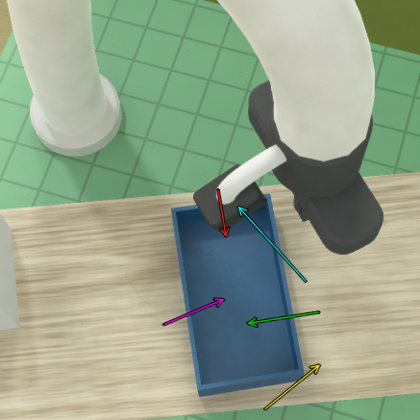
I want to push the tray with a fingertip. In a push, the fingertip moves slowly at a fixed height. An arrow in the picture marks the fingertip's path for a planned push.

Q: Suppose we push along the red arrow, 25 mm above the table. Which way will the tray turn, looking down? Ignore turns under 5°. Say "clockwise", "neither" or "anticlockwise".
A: neither
